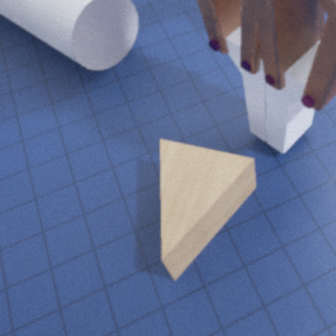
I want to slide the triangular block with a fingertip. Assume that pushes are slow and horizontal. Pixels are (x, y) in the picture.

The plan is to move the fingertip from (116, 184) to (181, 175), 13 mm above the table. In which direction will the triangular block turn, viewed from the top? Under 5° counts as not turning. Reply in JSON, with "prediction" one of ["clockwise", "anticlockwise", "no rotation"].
{"prediction": "clockwise"}
